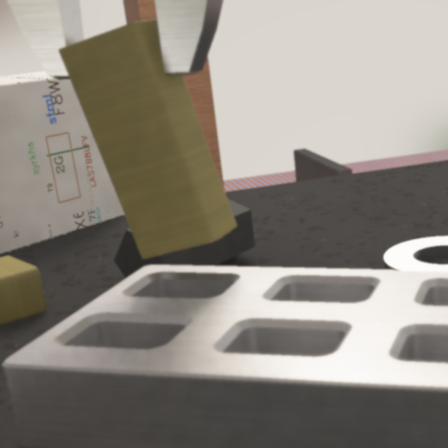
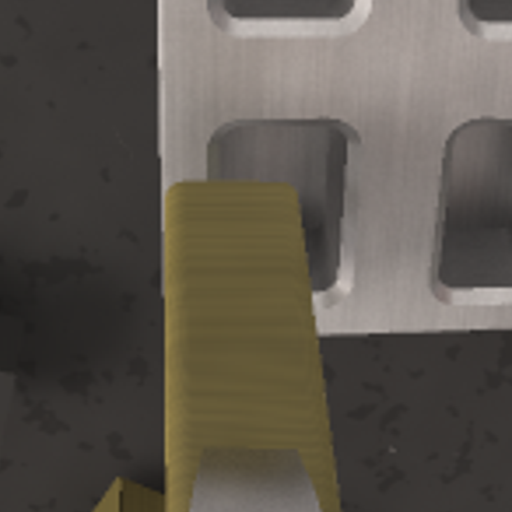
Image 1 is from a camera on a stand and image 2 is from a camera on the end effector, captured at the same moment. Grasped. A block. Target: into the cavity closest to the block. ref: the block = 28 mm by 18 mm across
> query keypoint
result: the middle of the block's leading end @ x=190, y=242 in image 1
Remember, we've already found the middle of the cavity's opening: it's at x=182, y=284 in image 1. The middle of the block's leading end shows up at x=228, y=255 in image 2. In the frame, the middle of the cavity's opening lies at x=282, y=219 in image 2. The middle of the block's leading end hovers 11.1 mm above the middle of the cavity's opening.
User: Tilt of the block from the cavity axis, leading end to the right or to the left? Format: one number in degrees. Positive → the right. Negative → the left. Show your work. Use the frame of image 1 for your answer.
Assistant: Leading end at x=190, y=242
50 mm back along its center line: x=130, y=87
If it were straight, that would be at x=167, y=80
The difference has a component of 37.5 px to the left
At about 3.47 px/mm, that's 37.5 / 3.47 = 10.8 mm
Its tail end leans asin(10.8 / 50) = 12° that way, so its leading end points to the right
So: 12

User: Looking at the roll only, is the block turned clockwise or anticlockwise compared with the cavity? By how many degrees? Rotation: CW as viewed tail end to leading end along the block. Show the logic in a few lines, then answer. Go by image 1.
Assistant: Across its leading end, its midline runs from x=153, y=251 to x=228, y=232
Matched to the cavity, that would run from x=152, y=251 to x=229, y=232
So it's rolled about 1° clockwise
So: clockwise, 1 degree

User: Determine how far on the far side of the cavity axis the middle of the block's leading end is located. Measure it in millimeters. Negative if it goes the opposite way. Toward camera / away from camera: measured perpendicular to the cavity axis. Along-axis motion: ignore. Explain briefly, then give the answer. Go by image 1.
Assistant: Image 1: leading end at x=190, y=242, cavity at x=182, y=284
Image 2: leading end at x=228, y=255, cavity at x=282, y=219
Let g be the gap along the axis, d the offset away from image 1's camera, and s the offset to the right in image 1
s ≈ 4.3 mm
In image 1 it looks 13.0 mm out along the axis: 0.95 g + 0.32 d = 13.0
In image 2 it looks -8.6 mm across the axis (right is positive): -0.96 d - 0.28 s = -8.6
Solving: g = 11.1 mm, d = 7.7 mm
So: 7.7

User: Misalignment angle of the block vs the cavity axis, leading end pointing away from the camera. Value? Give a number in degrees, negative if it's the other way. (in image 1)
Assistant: -7

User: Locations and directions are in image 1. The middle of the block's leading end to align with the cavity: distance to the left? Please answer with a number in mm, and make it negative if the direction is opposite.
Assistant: 4.3
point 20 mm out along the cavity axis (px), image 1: x=173, y=222
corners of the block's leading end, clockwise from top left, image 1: x=139, y=260, x=166, y=242, x=239, y=224, x=216, y=241
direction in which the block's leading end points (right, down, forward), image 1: [0.29, 0.91, 0.29]
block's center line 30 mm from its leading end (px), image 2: x=238, y=425
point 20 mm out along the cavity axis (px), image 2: x=296, y=289
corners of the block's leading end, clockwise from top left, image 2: x=165, y=180, x=299, y=180, x=282, y=321, x=164, y=321
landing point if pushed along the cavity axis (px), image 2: x=224, y=218
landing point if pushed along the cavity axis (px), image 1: x=195, y=275

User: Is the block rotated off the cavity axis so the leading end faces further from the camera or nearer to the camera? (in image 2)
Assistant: nearer
